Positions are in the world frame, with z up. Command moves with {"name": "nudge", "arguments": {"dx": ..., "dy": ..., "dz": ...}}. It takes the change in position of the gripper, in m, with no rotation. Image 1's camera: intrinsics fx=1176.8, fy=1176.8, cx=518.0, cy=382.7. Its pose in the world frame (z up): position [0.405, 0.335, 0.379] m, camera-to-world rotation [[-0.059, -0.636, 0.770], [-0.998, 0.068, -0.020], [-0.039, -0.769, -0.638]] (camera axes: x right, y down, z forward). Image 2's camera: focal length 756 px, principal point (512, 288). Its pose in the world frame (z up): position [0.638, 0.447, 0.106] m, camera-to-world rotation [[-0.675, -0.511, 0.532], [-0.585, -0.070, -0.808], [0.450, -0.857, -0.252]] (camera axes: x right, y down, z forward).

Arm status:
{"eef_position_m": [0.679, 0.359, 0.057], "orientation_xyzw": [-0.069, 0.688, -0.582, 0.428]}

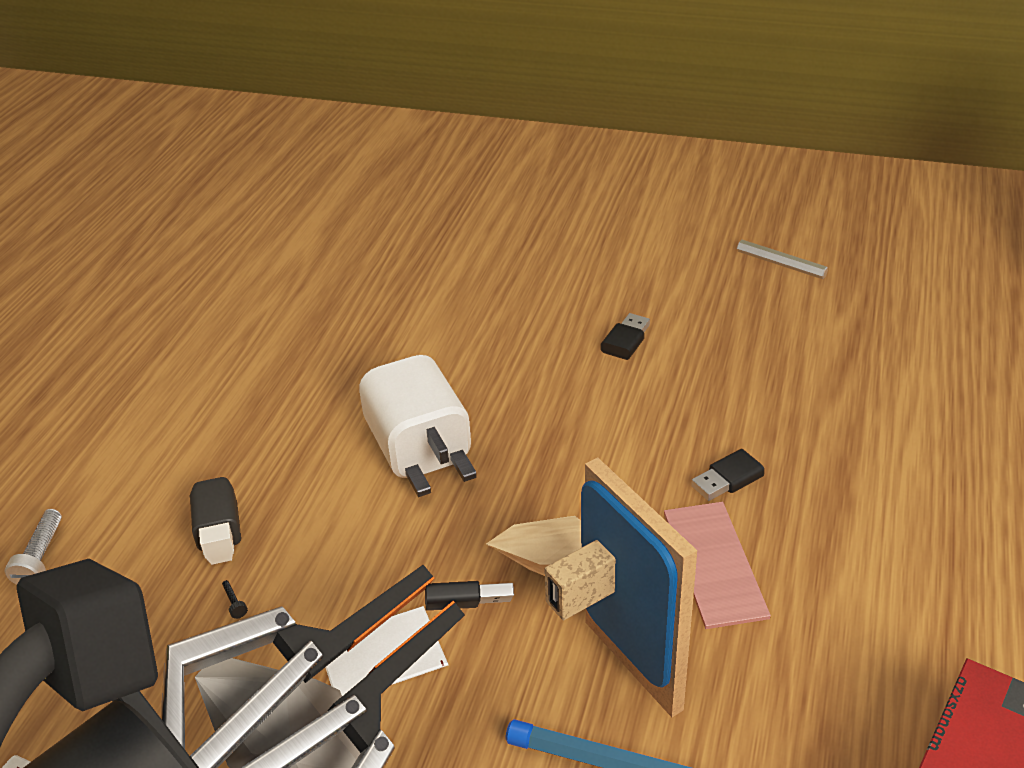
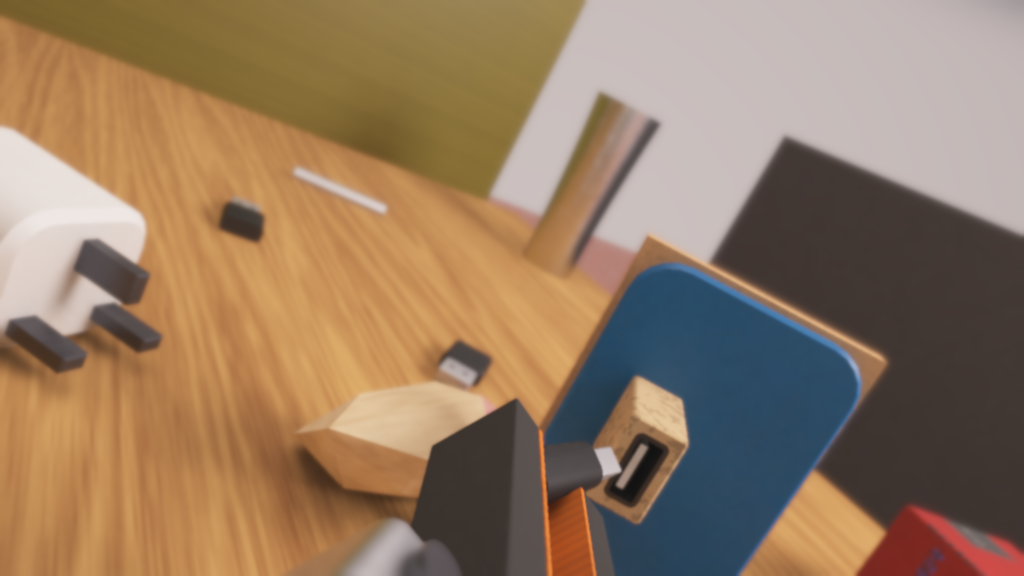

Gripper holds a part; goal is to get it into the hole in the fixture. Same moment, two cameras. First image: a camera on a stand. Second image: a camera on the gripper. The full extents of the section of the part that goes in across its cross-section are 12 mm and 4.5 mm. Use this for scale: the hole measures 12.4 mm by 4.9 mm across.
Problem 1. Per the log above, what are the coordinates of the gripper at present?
[0.679, 0.359, 0.057]
